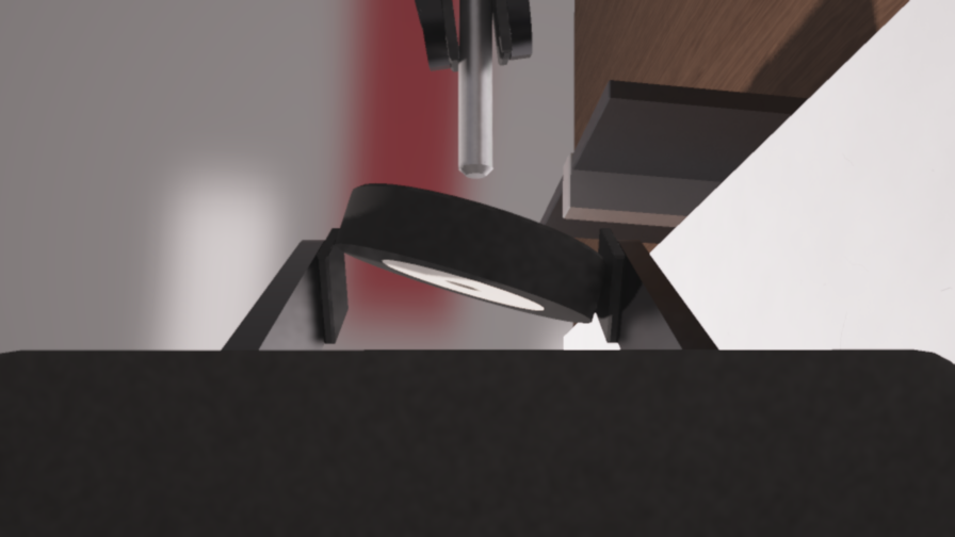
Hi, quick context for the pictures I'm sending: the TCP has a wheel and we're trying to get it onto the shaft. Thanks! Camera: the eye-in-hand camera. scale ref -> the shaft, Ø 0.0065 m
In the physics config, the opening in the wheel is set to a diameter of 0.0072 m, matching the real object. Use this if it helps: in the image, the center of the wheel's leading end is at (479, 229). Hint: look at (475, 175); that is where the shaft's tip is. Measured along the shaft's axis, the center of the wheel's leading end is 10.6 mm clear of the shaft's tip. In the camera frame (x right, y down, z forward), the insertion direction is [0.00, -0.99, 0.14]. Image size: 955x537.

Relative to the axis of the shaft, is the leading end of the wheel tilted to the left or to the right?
Right

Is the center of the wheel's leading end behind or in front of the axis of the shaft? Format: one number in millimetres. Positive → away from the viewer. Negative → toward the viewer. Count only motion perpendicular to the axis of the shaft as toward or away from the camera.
-1.9

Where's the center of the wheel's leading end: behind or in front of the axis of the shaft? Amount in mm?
In front, 1.9 mm

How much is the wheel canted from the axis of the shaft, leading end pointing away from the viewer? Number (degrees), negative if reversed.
-1

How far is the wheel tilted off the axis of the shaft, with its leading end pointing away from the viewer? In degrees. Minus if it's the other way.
-1
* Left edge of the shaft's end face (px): (465, 175)
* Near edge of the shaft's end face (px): (475, 173)
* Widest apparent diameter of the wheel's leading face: 265 px
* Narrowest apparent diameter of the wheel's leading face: 45 px
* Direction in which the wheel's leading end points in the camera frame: [0.28, -0.95, 0.12]
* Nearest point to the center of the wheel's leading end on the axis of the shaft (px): (475, 231)
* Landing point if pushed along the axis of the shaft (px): (479, 173)
